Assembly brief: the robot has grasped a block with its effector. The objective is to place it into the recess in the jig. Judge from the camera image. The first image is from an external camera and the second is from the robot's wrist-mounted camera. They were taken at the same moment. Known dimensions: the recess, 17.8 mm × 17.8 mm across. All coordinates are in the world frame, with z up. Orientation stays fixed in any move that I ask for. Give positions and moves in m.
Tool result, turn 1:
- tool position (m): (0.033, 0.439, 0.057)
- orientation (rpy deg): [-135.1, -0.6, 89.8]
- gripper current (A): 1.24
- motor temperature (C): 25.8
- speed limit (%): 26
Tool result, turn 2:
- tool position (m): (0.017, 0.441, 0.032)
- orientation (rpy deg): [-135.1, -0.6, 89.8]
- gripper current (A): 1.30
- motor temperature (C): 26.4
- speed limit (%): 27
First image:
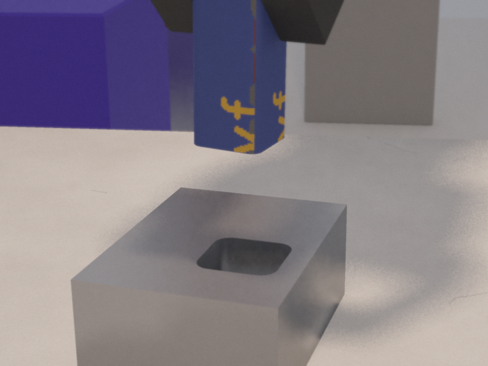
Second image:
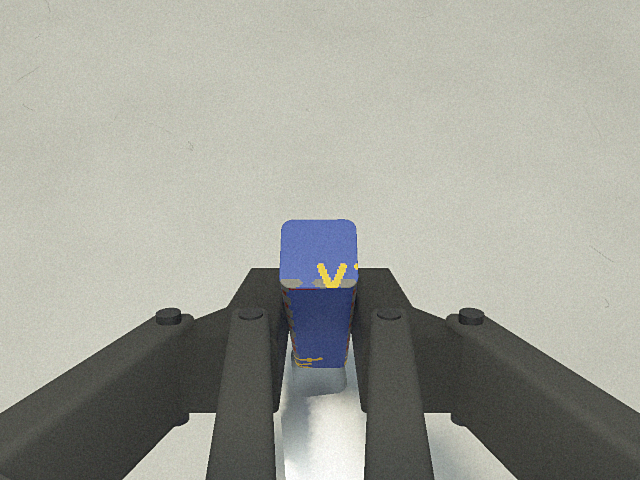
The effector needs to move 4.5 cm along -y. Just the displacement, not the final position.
(0.000, -0.045, 0.000)
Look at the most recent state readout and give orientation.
[-135.1, -0.6, 89.8]
